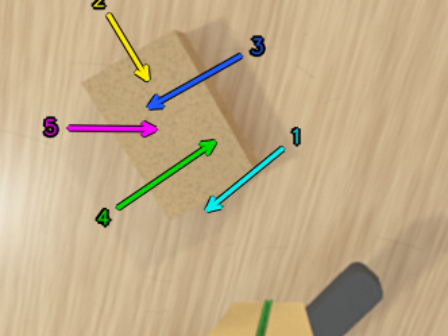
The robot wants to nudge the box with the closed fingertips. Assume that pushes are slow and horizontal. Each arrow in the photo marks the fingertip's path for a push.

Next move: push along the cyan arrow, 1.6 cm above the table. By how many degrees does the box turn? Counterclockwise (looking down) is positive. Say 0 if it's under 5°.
-36
